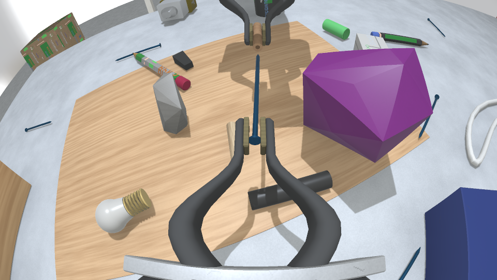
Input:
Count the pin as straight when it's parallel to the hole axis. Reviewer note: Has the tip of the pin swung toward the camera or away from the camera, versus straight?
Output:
The tip has swung 6° away from the camera.
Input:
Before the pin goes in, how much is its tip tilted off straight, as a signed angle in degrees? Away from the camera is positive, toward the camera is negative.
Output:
+6°
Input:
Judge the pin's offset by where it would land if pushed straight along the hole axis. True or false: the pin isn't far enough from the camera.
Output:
False
